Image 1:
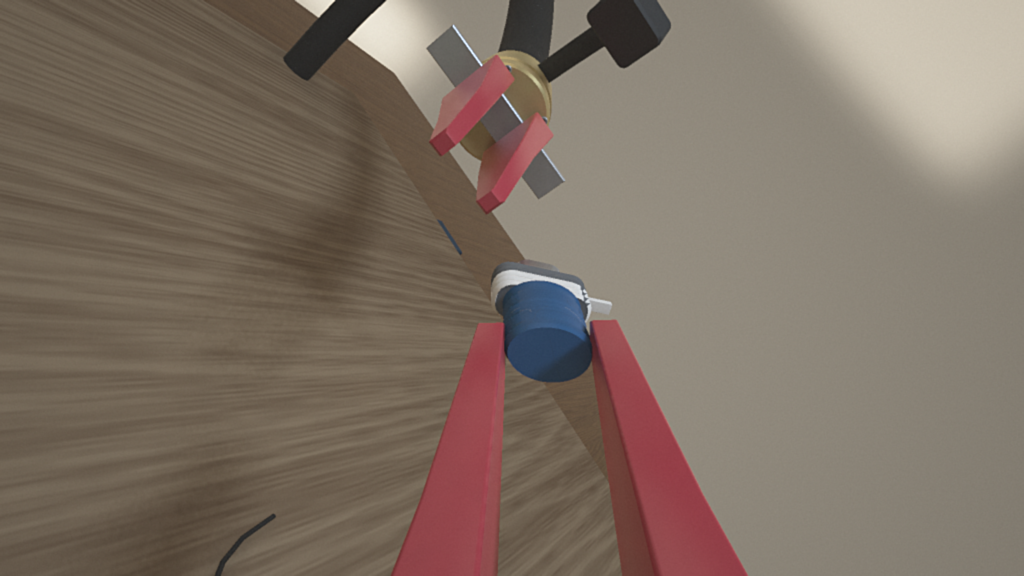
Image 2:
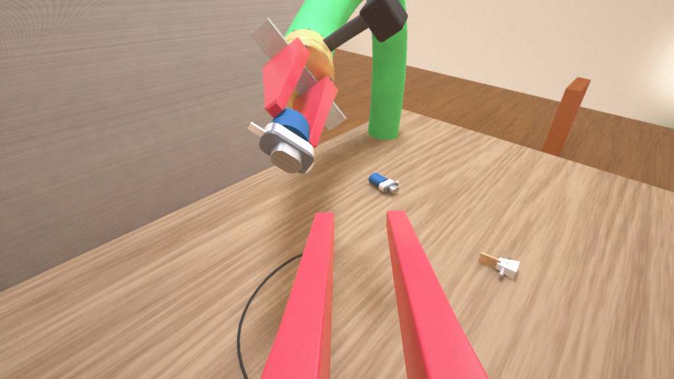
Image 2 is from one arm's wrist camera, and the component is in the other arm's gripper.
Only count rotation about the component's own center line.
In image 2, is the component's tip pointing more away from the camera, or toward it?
toward
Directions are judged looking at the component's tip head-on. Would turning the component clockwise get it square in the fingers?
yes
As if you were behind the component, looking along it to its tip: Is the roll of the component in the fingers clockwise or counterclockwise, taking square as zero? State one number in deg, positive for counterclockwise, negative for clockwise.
-16
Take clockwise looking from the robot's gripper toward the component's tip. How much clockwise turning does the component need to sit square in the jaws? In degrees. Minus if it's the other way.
-16
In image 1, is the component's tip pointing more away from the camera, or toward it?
away
